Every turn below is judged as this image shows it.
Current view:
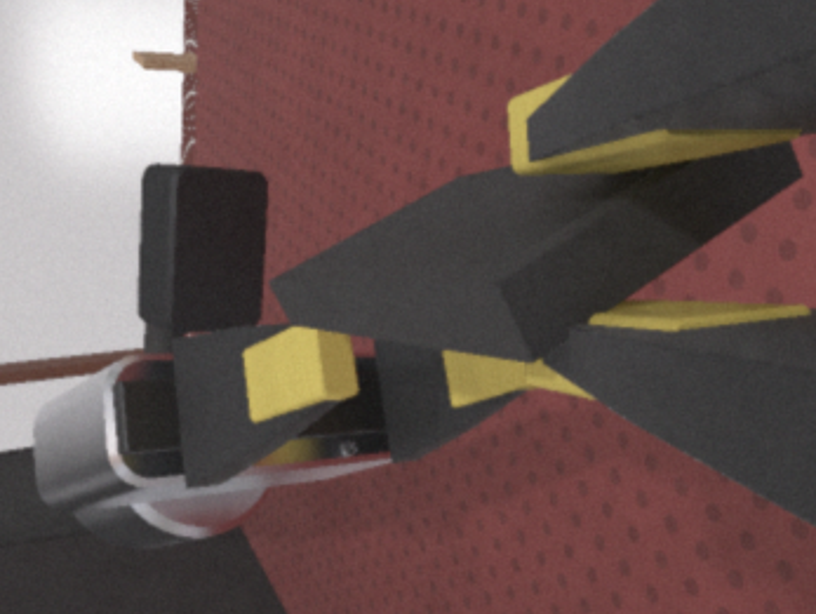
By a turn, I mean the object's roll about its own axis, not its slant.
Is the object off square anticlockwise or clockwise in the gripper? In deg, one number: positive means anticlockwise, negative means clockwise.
24
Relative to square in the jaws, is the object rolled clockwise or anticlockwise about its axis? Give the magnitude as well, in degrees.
Anticlockwise, 24 degrees
